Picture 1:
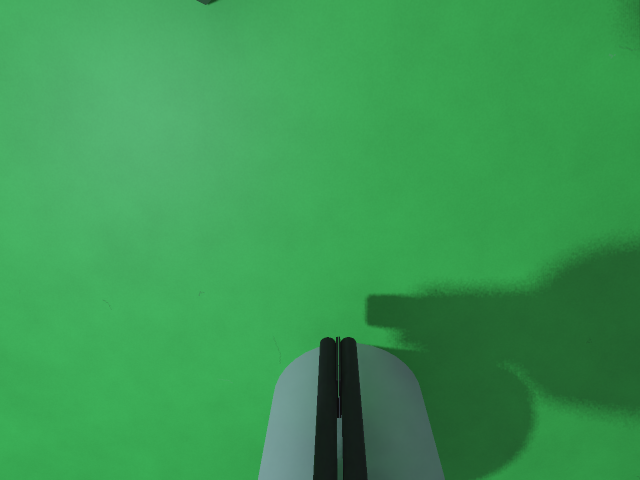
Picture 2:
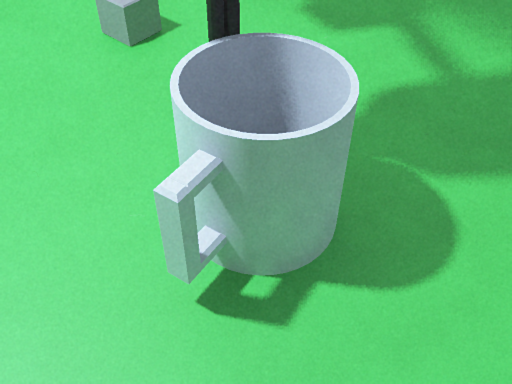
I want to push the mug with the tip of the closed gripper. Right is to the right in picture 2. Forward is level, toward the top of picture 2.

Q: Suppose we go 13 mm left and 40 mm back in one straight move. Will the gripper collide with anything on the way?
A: Yes
